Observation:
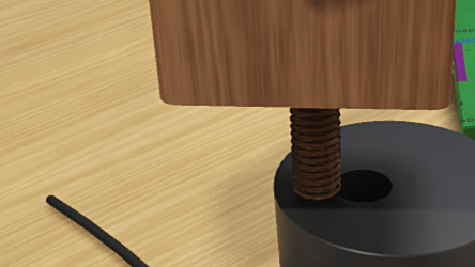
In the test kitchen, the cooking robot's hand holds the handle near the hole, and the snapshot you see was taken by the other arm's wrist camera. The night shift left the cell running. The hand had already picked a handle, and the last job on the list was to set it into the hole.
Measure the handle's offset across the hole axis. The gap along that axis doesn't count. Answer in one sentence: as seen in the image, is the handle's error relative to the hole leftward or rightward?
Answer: Its error is leftward.

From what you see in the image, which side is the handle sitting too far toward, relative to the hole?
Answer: The left

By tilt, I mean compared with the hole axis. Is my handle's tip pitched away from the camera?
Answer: No.

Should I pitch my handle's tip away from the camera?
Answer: Yes.

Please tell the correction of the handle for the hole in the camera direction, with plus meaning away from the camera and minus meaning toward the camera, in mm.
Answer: +1.7 mm

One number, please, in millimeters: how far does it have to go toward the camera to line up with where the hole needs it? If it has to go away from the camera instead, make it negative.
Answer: -1.7 mm

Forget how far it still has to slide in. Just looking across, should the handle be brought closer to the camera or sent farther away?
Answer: farther away
